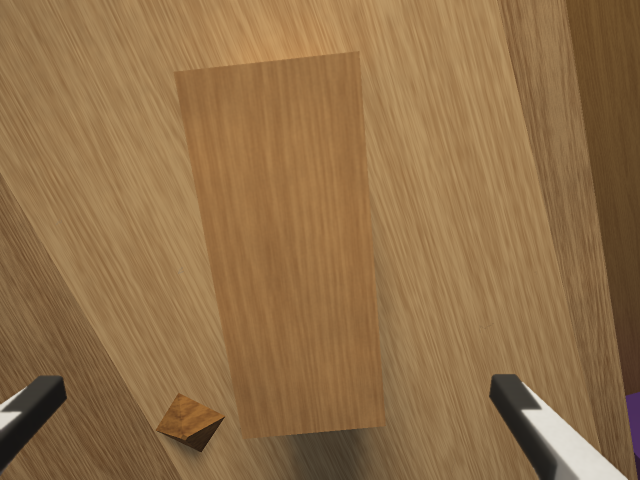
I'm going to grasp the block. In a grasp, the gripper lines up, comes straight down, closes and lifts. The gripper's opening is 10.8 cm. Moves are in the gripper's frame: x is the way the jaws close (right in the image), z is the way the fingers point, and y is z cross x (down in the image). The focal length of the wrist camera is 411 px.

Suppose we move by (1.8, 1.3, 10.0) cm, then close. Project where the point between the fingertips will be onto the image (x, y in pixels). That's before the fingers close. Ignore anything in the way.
(333, 284)

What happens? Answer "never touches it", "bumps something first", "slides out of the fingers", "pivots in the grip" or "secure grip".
secure grip

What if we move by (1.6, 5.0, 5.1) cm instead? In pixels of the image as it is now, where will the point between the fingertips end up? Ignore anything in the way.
(333, 414)

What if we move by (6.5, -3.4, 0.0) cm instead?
(551, 261)

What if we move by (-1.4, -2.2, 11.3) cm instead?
(268, 209)

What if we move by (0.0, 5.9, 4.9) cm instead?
(293, 436)

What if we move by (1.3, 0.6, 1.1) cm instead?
(329, 378)

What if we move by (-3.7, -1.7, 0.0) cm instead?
(124, 325)
